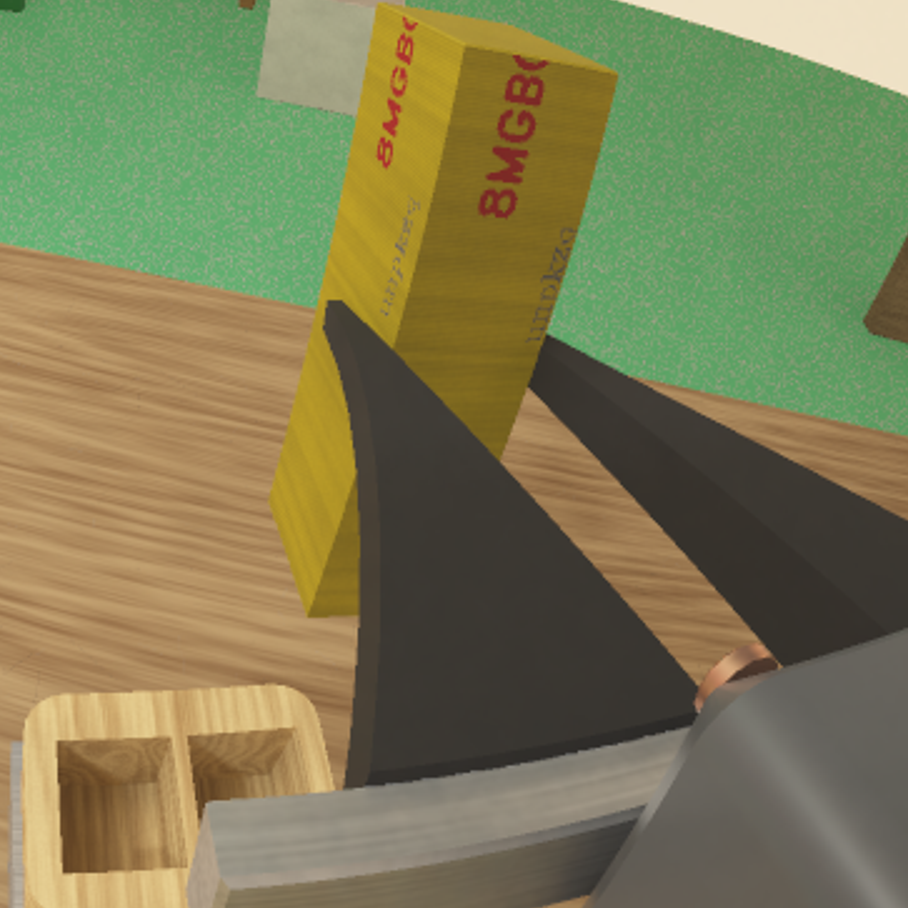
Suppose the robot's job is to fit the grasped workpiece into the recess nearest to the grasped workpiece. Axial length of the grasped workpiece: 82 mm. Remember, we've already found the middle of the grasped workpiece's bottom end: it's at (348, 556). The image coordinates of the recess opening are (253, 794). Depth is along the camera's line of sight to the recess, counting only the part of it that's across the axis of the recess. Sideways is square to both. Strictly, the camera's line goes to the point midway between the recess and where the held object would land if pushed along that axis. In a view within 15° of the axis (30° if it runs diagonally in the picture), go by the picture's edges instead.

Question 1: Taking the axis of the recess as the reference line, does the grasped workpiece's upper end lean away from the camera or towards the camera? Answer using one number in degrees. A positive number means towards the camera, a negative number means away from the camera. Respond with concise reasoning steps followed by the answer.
If it were straight, the grasped workpiece would be seen about 41° from end-on
It's seen about 52° from end-on
Its upper end leans 52 - 41 = 11° away from the camera, so its tip points towards the camera
So: -11
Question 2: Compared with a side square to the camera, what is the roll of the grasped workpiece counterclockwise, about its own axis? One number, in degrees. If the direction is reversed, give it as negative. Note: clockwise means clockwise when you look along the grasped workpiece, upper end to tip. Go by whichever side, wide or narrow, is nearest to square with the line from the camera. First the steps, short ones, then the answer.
Across its tip, its midline runs from (285, 556) to (407, 554)
Square to the camera, that would run from (286, 535) to (410, 576)
So it's rolled about 29° counterclockwise
So: 29
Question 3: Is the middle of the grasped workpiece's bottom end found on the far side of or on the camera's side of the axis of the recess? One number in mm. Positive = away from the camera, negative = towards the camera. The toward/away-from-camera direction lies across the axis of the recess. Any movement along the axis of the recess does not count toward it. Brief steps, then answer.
Tip at (348, 556), recess at (253, 794)
Gap along the axis ≈ 83.2 mm
Pushed straight in, it lands at (244, 773)
Its miss has a component of 14.6 px away from the camera
Scale that way ≈ 3.91 px/mm
Offset = 14.6 / 3.91 = 3.7 mm
So: 3.7
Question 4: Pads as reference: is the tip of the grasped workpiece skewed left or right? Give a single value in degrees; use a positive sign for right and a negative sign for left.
-3
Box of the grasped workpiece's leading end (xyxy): [267, 501, 435, 619]
